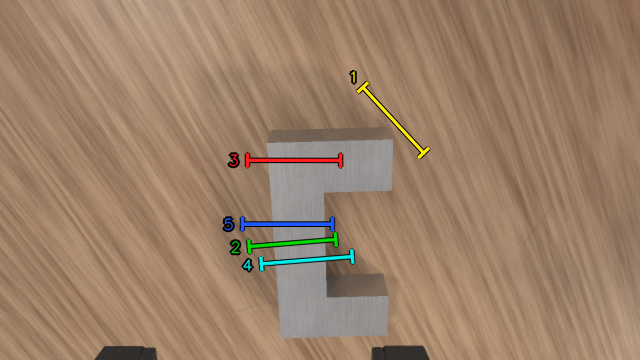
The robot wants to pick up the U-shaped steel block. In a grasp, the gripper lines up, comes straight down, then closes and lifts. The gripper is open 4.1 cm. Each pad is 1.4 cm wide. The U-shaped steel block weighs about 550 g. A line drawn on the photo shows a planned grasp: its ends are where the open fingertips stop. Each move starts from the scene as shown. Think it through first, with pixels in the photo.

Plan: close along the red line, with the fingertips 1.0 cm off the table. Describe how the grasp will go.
Open fingertips: (247, 160) and (340, 160)
Way in: a finger hits the U-shaped steel block at (342, 152).
Answer: A finger hits the U-shaped steel block on the way in.

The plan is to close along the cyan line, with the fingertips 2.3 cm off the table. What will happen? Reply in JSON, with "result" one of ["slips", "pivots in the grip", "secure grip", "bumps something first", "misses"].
Open fingertips: (261, 263) and (352, 256)
Way in: clear.
Between the pads: nothing. They close 0.3 cm short of it.
Answer: {"result": "misses"}

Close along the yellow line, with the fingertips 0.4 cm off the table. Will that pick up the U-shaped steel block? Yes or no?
Open fingertips: (362, 87) and (423, 152)
Way in: clear.
The fingers overlap it by 1.5 cm from their tips.
They meet a corner or a slope.
That's too steep for friction to hold.
Answer: No
